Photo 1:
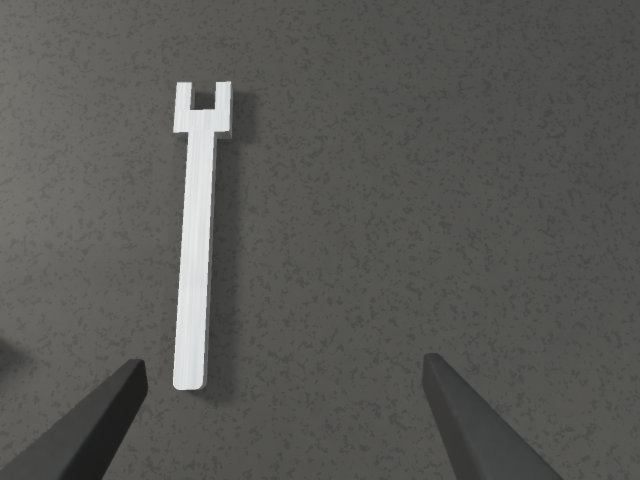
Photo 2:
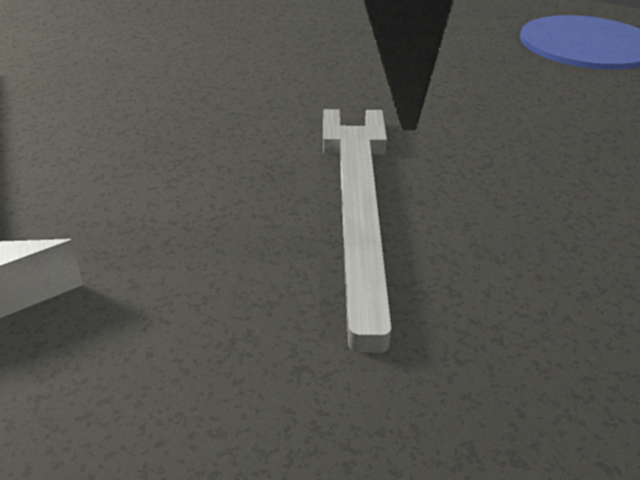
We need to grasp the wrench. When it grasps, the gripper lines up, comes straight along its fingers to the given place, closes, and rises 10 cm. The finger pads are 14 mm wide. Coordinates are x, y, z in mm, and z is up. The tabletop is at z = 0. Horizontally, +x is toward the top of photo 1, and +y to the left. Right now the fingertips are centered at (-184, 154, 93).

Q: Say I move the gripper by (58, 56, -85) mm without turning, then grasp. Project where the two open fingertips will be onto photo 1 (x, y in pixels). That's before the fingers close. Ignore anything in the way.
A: (109, 265) and (278, 262)

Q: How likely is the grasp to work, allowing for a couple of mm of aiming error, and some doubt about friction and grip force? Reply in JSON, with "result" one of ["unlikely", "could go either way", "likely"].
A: {"result": "likely"}

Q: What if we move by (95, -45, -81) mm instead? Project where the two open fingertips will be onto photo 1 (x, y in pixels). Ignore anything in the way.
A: (296, 200) and (458, 197)

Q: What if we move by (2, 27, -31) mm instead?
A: (107, 371) and (337, 366)

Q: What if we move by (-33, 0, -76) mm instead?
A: (195, 453) and (391, 448)

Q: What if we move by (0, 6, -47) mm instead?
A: (171, 377) and (385, 372)

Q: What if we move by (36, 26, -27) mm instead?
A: (116, 284) and (340, 280)

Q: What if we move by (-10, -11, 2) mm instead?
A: (175, 408) and (460, 402)

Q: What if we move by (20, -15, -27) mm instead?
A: (214, 322) and (442, 318)

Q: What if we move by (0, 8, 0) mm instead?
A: (122, 374) and (399, 369)
